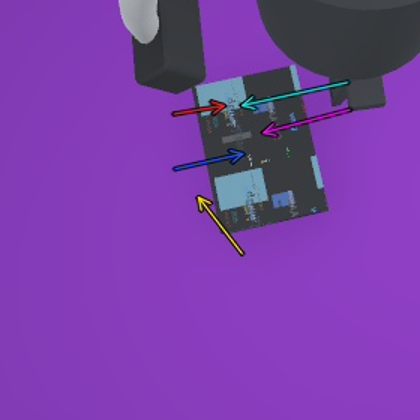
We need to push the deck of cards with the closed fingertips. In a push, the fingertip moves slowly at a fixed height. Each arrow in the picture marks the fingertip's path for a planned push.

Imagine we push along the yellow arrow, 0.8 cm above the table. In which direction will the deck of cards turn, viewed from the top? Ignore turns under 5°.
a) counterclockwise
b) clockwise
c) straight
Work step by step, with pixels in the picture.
The push goes from (242, 253) to (198, 197).
In the picture, it goes mostly up.
The center of mass is at (260, 150).
The push's line passes left of the center of mass.
Pushing up, left of the center of mass, turns it clockwise.
Answer: b
